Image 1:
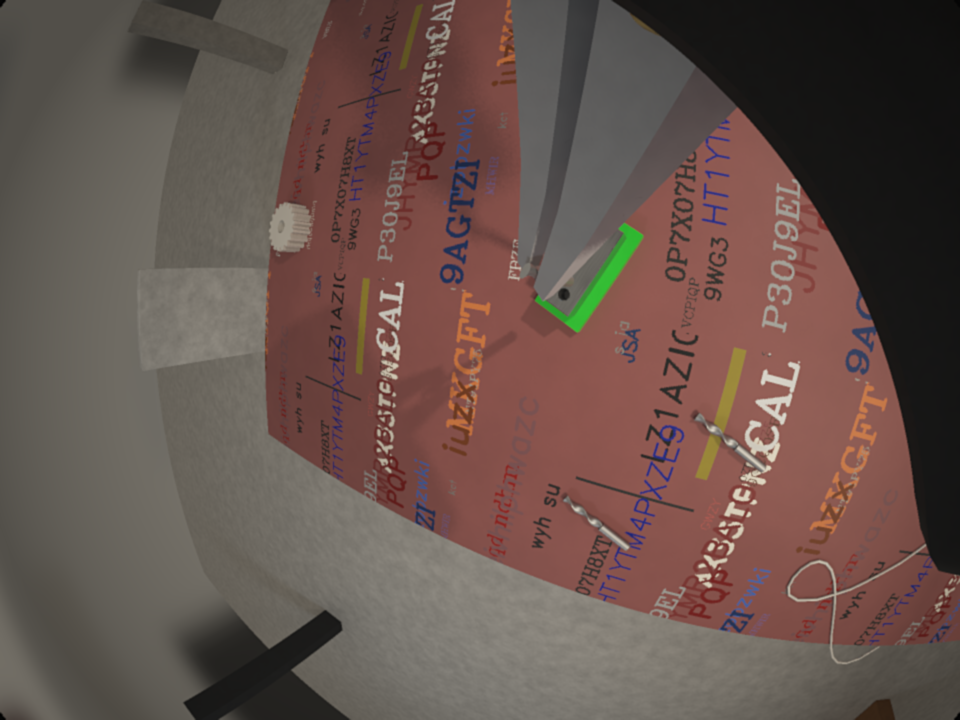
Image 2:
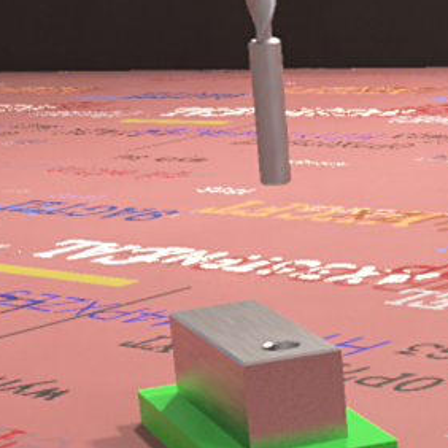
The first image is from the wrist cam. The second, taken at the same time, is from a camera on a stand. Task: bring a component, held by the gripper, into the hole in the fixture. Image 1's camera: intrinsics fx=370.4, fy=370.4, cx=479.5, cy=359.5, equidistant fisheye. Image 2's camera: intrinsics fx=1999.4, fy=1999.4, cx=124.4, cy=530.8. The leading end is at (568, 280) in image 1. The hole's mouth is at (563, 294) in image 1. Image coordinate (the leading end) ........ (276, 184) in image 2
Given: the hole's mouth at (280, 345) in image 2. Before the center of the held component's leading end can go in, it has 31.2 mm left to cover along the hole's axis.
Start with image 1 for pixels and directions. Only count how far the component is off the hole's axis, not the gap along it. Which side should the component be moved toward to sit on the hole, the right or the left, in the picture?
left
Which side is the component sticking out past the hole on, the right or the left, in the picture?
right
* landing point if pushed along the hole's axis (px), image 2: (289, 332)
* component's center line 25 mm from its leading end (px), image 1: (555, 277)
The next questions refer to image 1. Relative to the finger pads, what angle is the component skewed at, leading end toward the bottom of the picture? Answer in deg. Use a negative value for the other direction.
-1
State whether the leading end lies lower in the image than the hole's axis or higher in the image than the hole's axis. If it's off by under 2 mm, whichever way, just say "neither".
higher
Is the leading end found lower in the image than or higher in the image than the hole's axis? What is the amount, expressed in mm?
higher, 6.2 mm
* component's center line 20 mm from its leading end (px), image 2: (267, 85)
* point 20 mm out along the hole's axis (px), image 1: (554, 293)
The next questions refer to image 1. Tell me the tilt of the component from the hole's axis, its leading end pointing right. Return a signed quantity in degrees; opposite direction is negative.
0
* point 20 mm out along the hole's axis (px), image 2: (271, 249)
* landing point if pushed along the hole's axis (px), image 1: (580, 284)
